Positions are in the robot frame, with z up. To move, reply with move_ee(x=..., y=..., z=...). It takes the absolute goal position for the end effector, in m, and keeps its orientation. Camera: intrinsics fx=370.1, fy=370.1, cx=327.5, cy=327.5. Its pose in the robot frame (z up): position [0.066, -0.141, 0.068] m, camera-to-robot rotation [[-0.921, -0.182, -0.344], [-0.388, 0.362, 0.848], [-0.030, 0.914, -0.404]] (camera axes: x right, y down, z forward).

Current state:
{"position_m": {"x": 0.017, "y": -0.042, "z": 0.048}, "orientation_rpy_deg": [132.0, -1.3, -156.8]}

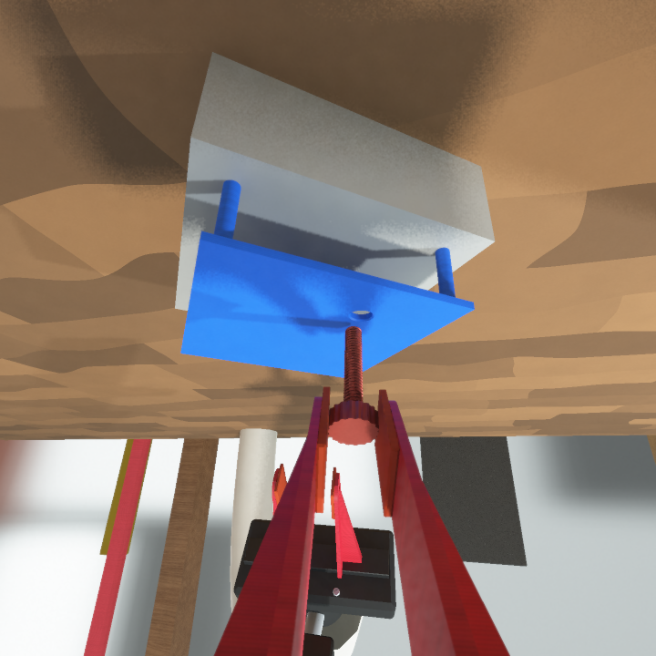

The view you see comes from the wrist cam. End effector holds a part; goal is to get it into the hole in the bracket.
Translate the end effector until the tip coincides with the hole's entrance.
move_ee(x=0.018, y=-0.050, z=0.045)
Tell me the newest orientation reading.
[132.0, -1.3, -156.8]
